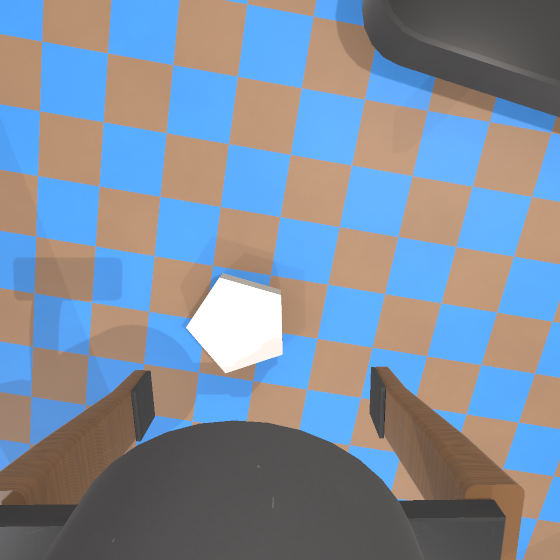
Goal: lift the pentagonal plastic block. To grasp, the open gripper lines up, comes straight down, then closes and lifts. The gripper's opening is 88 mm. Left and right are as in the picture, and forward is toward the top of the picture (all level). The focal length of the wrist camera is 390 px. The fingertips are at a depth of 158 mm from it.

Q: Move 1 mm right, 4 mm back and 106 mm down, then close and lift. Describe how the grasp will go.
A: A finger hits the pentagonal plastic block on the way in.

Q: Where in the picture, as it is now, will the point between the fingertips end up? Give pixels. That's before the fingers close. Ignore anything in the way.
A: [271, 318]
